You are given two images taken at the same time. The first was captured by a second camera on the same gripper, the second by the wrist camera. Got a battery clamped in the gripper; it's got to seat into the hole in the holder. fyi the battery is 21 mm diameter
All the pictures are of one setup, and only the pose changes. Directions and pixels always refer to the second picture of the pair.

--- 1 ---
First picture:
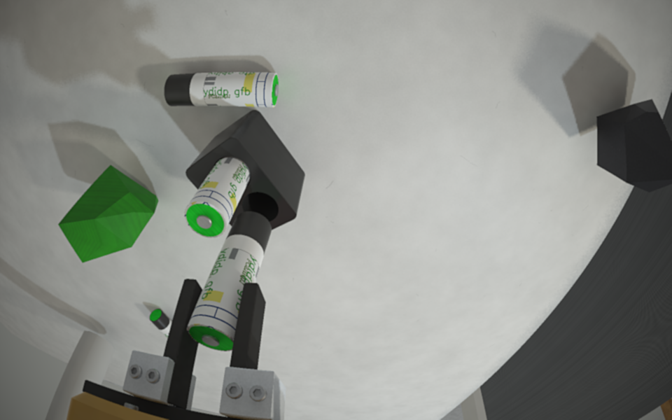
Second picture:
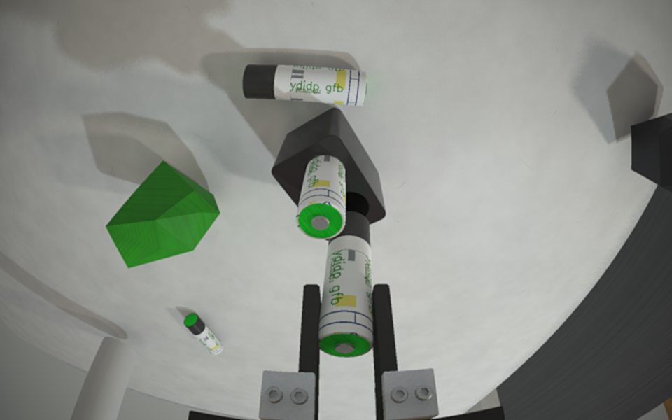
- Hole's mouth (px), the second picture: (349, 207)
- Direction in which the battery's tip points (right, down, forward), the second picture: [0.06, -0.60, 0.80]

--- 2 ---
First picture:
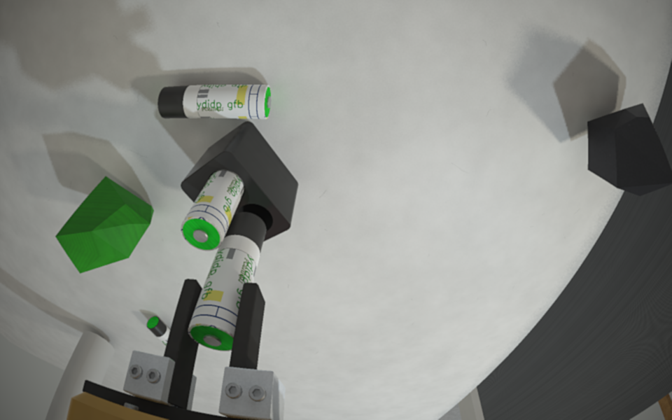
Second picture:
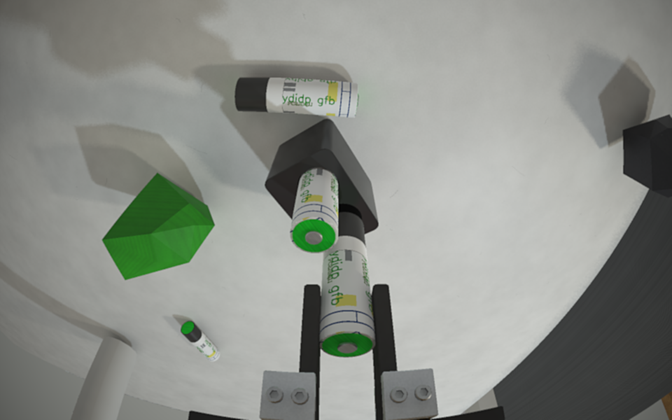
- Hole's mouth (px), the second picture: (342, 219)
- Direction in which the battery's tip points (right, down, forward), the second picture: [0.00, -0.59, 0.81]

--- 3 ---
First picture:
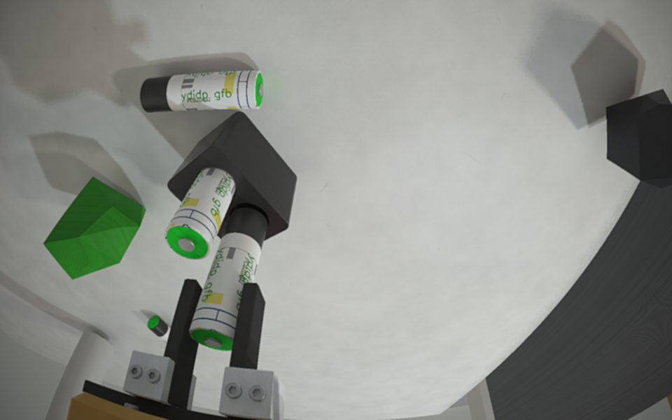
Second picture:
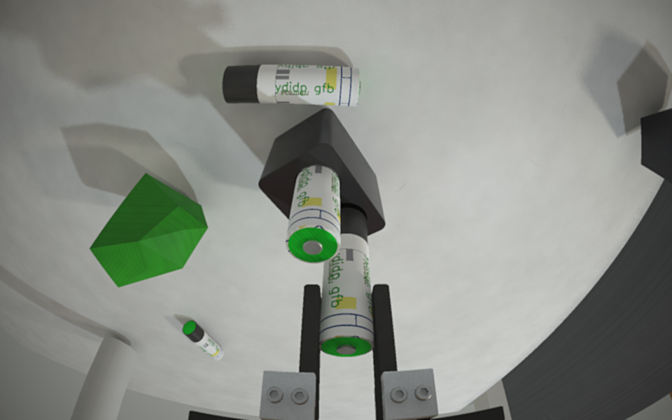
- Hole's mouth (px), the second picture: (346, 219)
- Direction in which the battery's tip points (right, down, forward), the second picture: [0.02, -0.65, 0.76]

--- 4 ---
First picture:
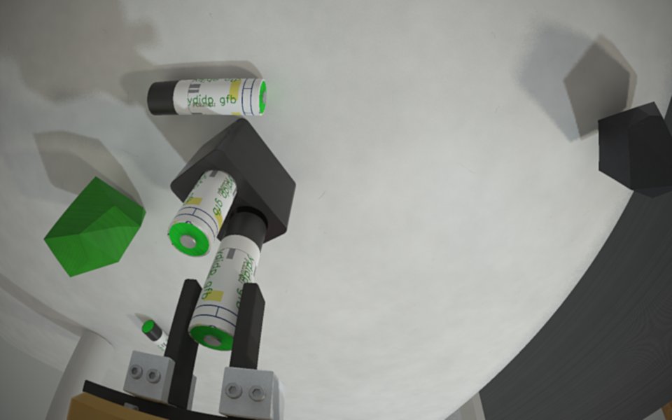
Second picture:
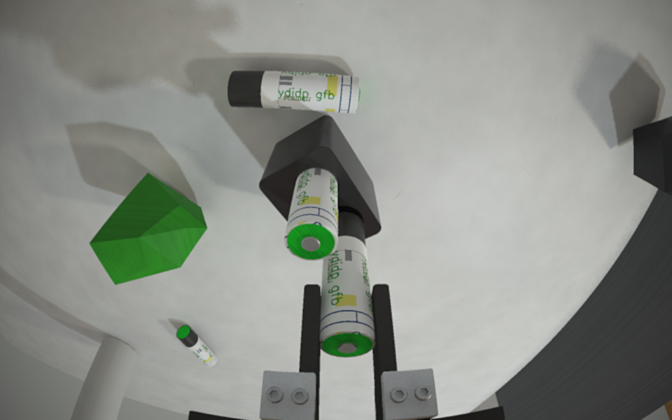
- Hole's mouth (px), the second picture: (343, 222)
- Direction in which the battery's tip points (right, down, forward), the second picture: [0.00, -0.59, 0.81]

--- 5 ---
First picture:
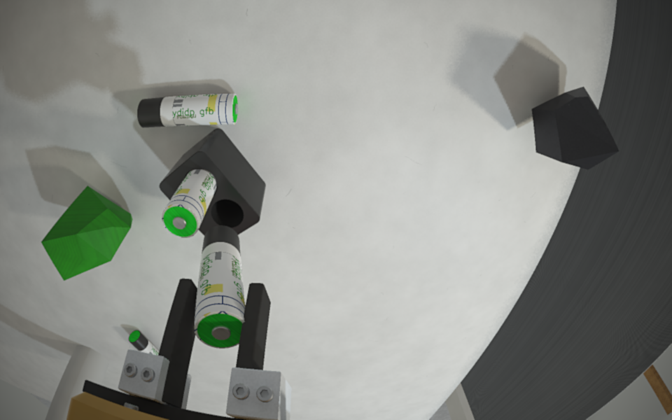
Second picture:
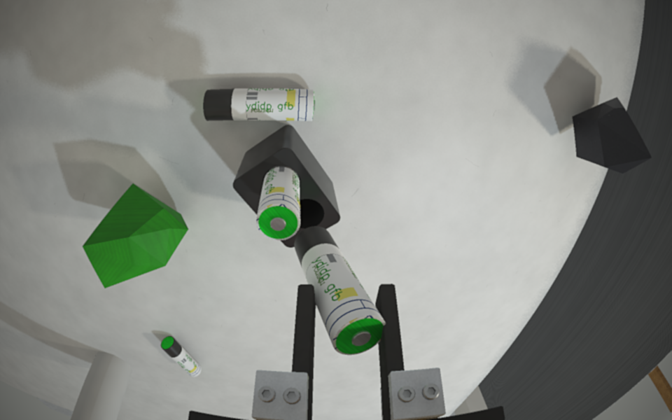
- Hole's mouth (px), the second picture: (306, 214)
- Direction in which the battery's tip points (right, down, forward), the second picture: [-0.30, -0.40, 0.86]

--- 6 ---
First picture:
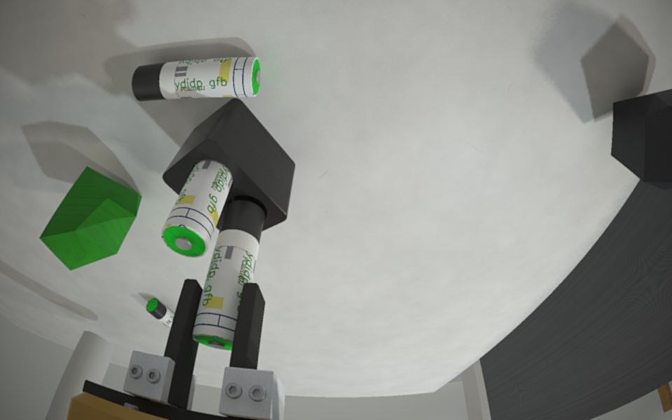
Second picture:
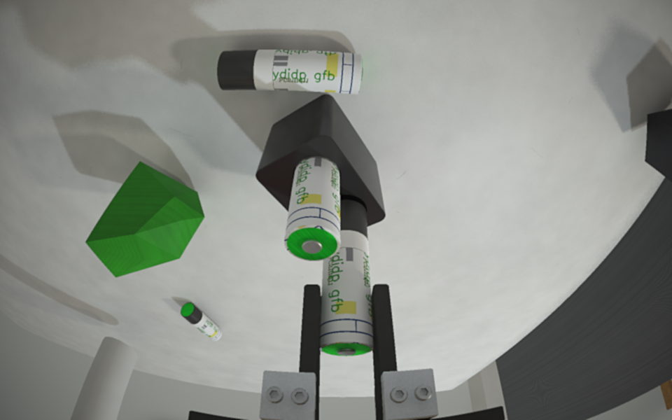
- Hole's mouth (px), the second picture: (345, 210)
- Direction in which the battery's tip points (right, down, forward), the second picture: [0.01, -0.75, 0.66]
